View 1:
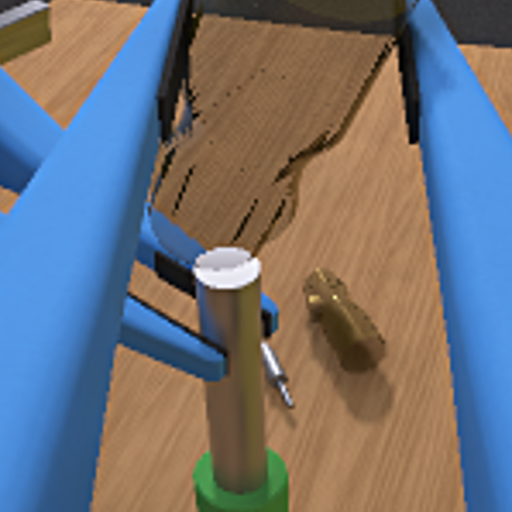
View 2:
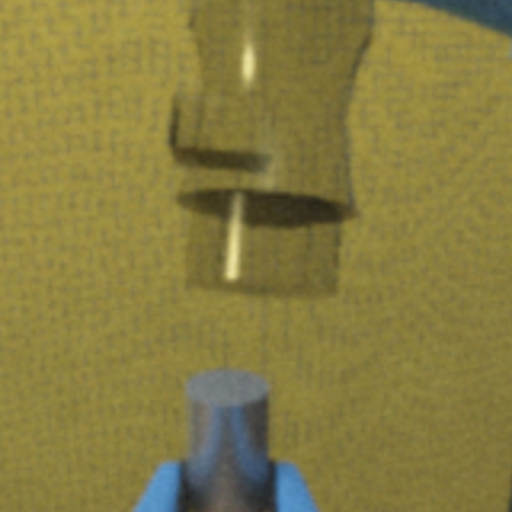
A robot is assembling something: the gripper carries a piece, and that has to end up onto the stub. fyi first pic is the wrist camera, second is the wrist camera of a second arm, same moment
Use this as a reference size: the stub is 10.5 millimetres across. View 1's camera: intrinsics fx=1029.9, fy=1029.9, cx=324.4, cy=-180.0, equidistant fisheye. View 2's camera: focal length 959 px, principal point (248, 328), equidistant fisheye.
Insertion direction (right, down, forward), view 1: [-0.01, 0.96, 0.26]
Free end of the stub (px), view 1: (226, 267)
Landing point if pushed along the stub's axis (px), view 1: (212, 281)
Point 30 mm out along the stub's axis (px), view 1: (218, 110)

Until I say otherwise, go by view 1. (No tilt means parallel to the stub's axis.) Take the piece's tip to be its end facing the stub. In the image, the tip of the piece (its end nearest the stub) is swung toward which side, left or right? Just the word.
left

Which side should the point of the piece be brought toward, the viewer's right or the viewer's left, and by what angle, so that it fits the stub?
The viewer's right, 15.3°
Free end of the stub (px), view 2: (227, 386)
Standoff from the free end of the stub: 12.6 mm

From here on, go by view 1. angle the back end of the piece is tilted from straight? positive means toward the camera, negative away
+21.0°

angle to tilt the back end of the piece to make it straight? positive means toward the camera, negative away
-21.0°
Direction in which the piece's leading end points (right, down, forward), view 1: [-0.31, 0.78, 0.54]
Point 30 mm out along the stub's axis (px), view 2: (225, 148)
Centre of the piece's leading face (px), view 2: (260, 290)
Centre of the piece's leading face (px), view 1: (208, 218)

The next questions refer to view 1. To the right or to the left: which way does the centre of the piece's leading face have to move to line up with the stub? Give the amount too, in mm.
Right, 2.4 mm
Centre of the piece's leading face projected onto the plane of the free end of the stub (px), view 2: (259, 385)
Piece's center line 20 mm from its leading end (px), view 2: (272, 129)
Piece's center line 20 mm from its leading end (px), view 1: (242, 143)

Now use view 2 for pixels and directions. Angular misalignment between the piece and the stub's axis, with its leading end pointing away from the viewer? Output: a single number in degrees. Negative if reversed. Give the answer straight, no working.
-25.3
